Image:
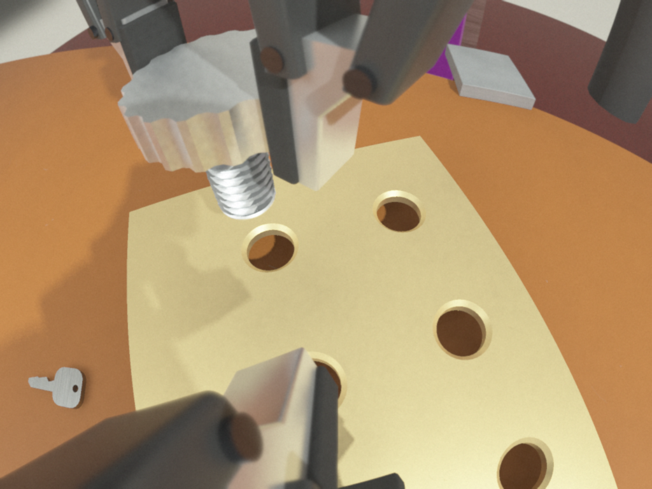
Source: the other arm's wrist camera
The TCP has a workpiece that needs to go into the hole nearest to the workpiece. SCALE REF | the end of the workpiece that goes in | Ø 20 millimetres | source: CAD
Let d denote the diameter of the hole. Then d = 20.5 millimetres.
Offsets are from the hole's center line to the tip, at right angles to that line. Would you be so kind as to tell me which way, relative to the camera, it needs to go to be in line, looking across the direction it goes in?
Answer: Away from the camera
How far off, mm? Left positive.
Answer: 2.7 mm
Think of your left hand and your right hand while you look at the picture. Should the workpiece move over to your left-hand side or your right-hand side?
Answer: It should move over to the right-hand side.
